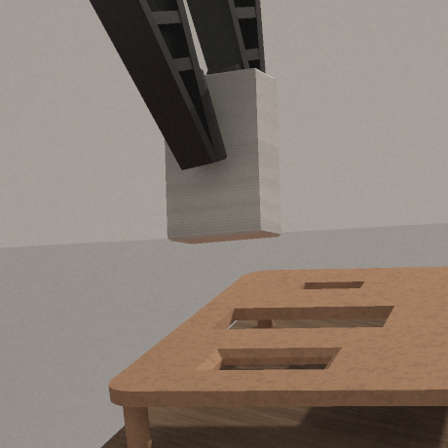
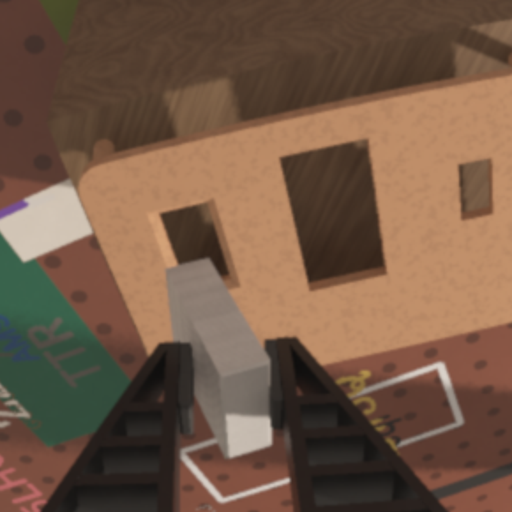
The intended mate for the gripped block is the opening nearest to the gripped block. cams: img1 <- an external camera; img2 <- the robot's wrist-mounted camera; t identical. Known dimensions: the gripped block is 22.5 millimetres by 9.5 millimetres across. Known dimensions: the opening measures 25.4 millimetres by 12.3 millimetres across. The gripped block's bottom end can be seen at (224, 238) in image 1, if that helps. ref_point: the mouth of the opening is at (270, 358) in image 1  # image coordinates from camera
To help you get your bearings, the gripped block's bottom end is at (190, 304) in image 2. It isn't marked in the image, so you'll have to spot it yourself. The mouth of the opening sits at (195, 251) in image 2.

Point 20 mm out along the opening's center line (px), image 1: (262, 270)
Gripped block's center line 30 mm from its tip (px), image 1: (220, 101)
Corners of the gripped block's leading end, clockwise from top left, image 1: (171, 240), (259, 233), (278, 236), (191, 244)
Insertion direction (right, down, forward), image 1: [0.05, 0.97, 0.23]
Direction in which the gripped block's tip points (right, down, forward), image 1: [0.04, 1.00, -0.06]
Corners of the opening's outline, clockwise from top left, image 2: (157, 217), (207, 205), (231, 283), (185, 293)
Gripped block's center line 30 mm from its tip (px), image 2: (238, 395)
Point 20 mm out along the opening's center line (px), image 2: (199, 307)
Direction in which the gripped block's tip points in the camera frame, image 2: [-0.40, -0.57, 0.72]
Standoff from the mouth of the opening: 27.2 mm
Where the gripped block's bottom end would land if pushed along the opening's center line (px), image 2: (186, 227)
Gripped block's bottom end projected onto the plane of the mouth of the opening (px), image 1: (235, 359)
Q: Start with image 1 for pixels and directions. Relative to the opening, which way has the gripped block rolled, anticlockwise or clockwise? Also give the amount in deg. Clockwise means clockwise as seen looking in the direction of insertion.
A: Clockwise, 12 degrees
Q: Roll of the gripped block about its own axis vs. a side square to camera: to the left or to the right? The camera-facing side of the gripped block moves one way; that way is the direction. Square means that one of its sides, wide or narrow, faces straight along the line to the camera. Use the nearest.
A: Left
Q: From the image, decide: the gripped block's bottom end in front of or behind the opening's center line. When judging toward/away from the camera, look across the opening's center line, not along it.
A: Behind
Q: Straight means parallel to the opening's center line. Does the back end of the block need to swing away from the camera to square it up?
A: No
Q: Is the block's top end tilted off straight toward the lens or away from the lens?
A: Away from the lens, 16 degrees.
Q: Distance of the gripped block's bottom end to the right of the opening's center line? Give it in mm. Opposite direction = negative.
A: -7.6
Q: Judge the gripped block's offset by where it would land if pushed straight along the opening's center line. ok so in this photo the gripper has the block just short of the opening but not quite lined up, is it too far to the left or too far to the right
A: too far to the left
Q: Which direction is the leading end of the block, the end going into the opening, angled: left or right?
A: left
